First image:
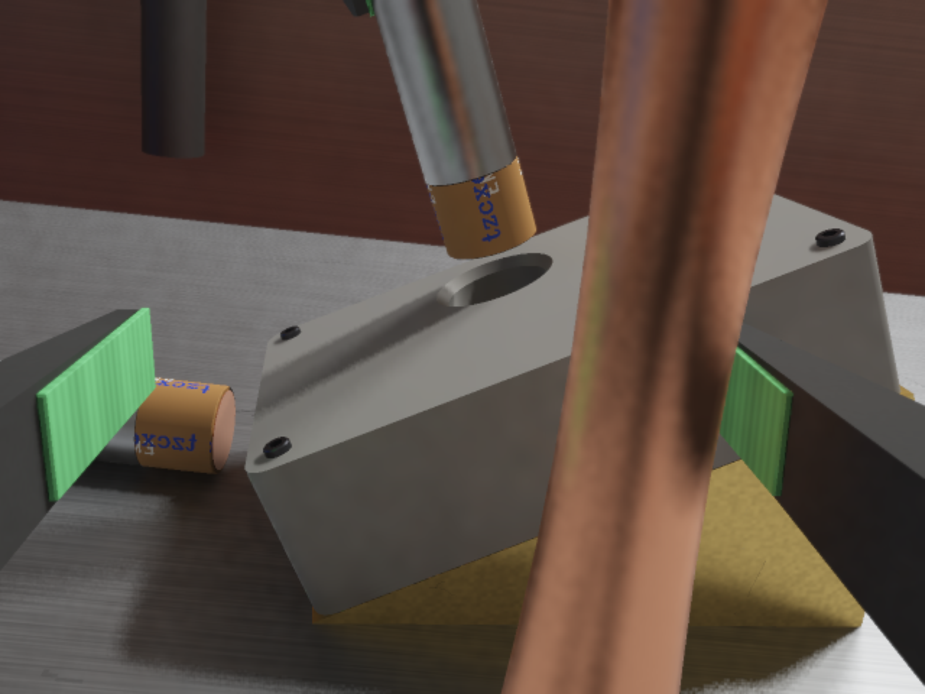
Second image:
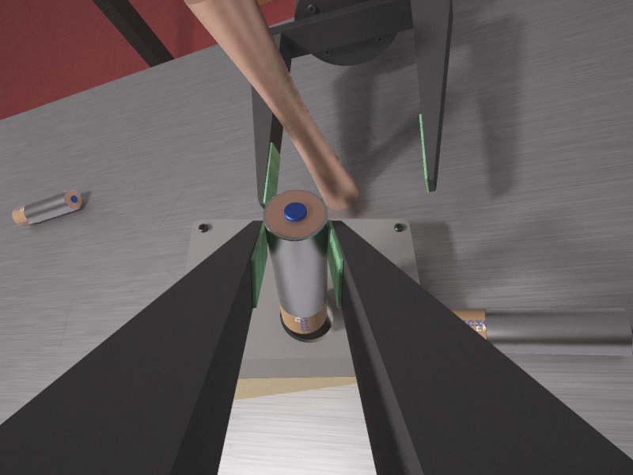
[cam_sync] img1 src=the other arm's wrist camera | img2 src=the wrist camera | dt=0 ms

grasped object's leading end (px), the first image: (491, 242)
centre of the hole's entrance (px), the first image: (493, 278)
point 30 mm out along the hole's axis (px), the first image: (443, 135)
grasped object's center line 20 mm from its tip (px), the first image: (464, 145)
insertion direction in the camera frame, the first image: [0.33, 0.88, 0.36]
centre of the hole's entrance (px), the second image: (309, 314)
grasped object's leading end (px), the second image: (304, 312)
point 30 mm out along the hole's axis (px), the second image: (311, 281)
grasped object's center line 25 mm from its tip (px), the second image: (301, 282)
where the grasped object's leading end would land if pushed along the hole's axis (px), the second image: (304, 319)
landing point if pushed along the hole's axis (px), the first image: (502, 272)

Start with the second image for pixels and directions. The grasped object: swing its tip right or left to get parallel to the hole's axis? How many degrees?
3° left

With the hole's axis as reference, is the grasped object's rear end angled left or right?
left

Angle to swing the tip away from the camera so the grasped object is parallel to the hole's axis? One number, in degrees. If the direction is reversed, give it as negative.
2

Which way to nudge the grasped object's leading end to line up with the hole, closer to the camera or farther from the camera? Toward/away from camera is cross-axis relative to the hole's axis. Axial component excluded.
farther
